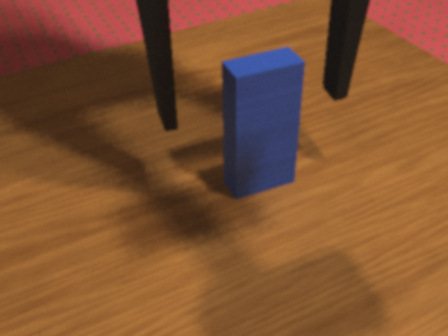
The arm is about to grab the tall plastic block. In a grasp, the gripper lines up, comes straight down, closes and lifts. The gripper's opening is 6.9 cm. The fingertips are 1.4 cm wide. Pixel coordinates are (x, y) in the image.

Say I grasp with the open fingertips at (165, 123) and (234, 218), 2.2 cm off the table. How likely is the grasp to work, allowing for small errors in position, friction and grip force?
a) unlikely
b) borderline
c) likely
a
